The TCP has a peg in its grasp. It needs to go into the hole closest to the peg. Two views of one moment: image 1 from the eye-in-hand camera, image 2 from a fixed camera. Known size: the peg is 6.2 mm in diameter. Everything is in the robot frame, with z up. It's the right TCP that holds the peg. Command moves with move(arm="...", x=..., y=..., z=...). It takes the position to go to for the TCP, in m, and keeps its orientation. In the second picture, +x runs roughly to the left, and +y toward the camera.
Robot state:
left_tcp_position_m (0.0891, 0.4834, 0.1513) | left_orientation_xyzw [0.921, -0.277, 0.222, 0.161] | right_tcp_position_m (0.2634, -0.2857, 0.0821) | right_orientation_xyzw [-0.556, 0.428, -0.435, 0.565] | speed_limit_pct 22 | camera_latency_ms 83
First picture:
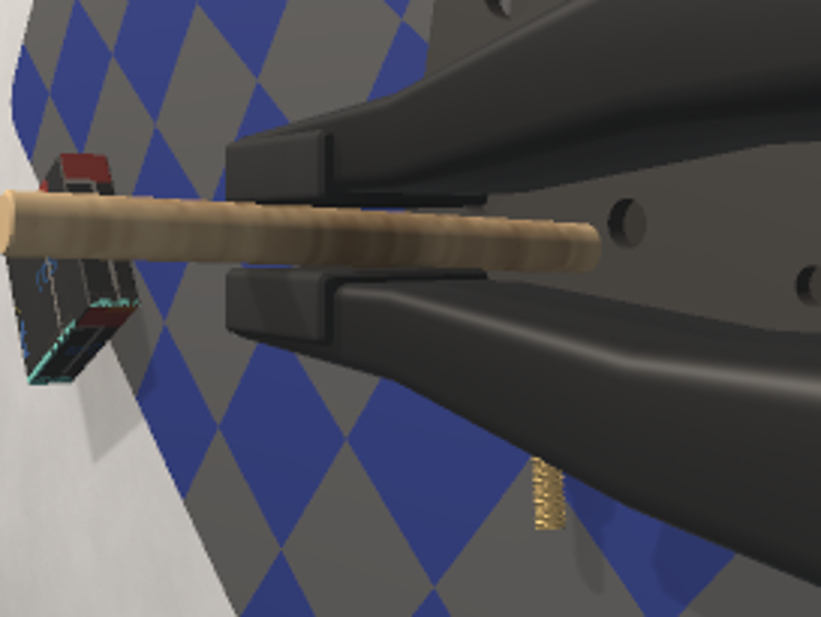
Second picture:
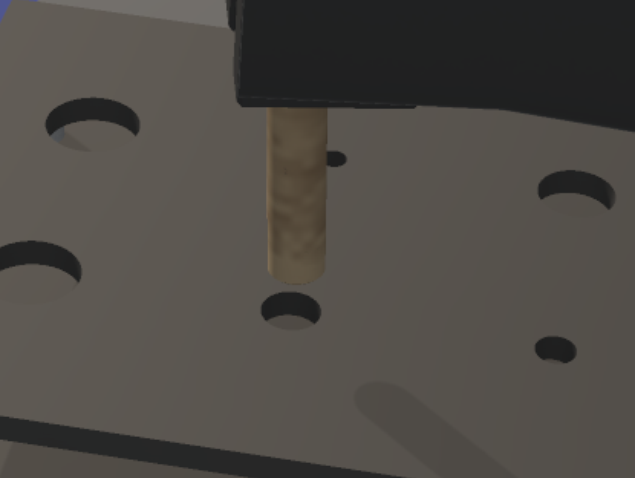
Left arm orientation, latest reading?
[0.921, -0.277, 0.222, 0.161]
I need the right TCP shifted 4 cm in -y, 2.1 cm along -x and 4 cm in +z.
move(arm="right", x=0.2424, y=-0.3257, z=0.1221)
